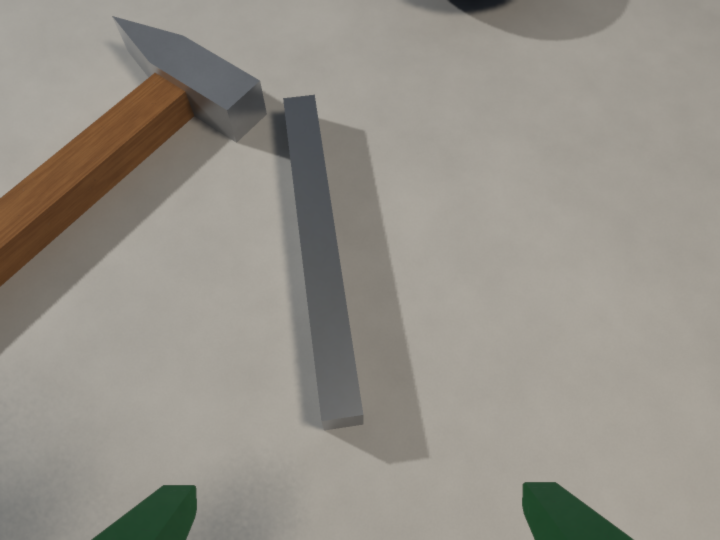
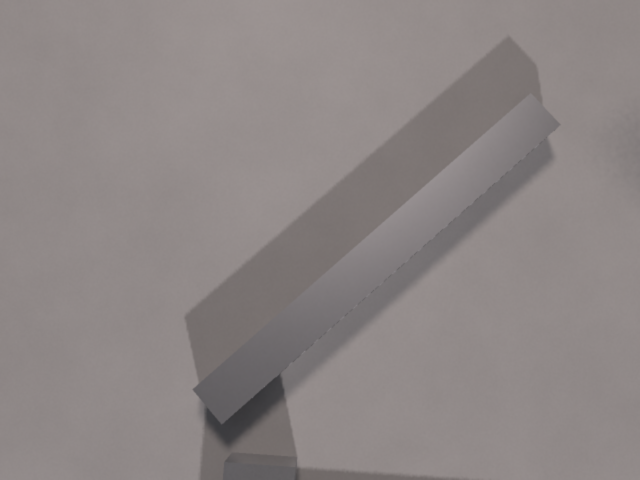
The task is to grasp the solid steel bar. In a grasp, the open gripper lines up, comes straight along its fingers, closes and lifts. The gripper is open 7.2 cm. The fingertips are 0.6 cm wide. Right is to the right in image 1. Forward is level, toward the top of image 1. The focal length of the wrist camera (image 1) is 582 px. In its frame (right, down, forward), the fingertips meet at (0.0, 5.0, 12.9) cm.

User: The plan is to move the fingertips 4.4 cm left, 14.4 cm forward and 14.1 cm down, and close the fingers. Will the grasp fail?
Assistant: No
